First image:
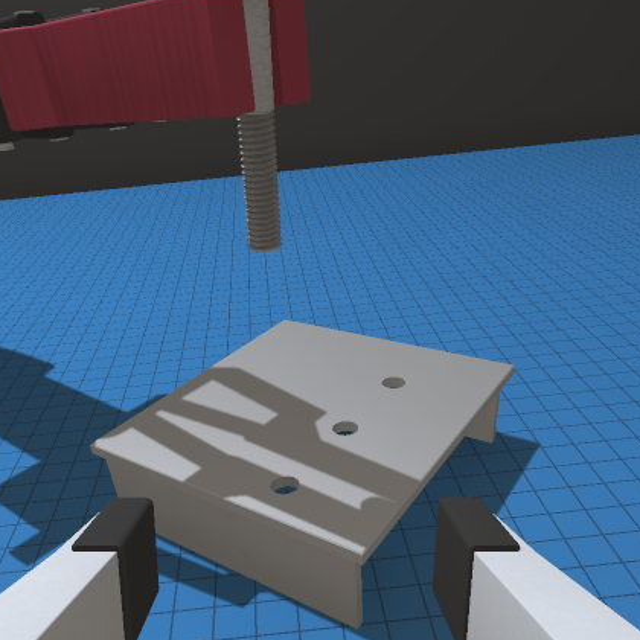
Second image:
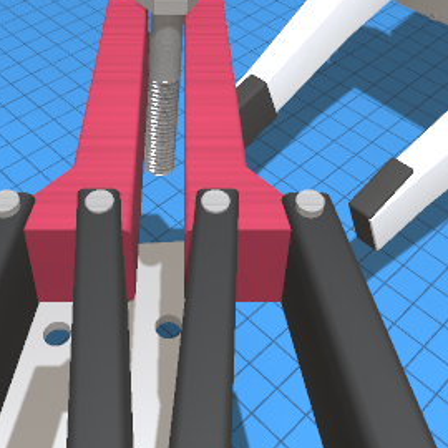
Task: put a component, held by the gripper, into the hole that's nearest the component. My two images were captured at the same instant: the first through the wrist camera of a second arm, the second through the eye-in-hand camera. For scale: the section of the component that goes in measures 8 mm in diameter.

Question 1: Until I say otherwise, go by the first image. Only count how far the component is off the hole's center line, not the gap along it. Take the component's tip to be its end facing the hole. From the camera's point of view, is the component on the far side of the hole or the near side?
The far side
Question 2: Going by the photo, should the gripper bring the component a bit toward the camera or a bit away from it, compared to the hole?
A bit toward the camera, 2 mm.
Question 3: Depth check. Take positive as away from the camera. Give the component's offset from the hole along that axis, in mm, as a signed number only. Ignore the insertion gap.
+2
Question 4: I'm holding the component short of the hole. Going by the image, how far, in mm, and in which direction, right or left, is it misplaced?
2 mm, right
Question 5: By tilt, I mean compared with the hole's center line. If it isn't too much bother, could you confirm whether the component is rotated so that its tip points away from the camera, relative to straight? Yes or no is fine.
Yes
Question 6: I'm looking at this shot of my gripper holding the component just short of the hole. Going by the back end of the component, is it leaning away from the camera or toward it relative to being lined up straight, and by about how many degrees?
Toward the camera, 5°
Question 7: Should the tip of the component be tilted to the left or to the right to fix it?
The tip should be tilted to the right.
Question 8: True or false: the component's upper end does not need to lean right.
true
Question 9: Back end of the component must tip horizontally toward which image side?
Left
